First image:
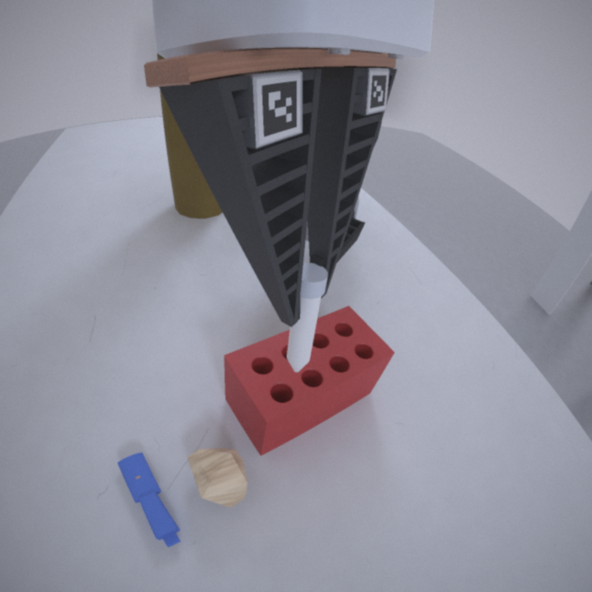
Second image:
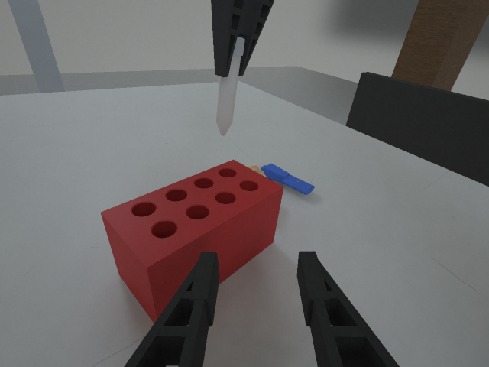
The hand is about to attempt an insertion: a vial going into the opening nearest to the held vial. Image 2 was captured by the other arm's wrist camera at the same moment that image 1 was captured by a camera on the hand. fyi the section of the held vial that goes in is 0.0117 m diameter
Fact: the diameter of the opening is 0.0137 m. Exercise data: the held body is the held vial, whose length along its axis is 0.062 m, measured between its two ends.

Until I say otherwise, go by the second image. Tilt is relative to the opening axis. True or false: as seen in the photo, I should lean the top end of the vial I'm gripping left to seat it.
True
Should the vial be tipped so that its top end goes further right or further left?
left
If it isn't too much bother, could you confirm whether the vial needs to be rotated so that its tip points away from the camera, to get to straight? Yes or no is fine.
No
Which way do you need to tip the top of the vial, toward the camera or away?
away
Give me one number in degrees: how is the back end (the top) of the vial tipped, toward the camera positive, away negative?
+3°
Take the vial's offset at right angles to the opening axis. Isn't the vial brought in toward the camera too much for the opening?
No
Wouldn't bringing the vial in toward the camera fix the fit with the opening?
Yes
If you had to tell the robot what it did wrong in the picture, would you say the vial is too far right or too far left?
I'd say it's too far left.
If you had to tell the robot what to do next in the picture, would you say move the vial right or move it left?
I'd say move it right.
